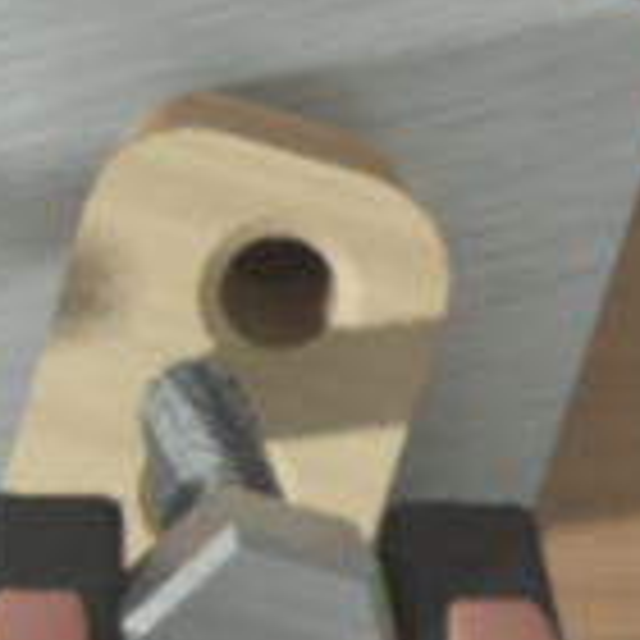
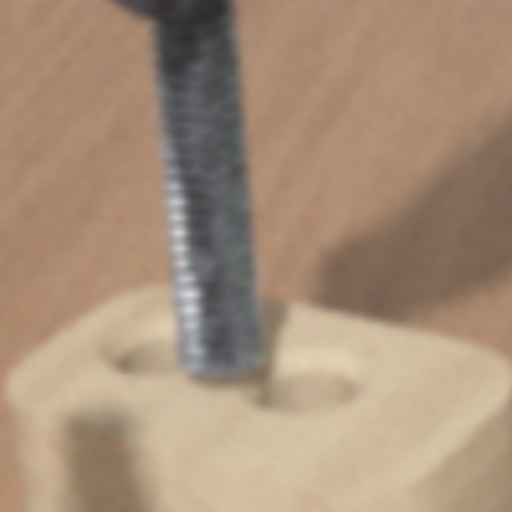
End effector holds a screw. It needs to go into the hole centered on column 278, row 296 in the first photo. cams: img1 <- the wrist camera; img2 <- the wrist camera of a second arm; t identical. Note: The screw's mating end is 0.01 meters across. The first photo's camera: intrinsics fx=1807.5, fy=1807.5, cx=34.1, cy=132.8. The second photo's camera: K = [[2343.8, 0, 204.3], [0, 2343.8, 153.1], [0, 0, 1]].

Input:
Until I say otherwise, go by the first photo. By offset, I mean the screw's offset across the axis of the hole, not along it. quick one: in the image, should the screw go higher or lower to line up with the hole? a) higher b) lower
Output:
a
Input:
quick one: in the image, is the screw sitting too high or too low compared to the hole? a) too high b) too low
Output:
b
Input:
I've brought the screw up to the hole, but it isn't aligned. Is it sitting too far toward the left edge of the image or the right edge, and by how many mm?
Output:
The left edge, 7.8 mm
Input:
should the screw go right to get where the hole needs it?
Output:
yes
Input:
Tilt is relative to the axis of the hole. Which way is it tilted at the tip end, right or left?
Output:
left
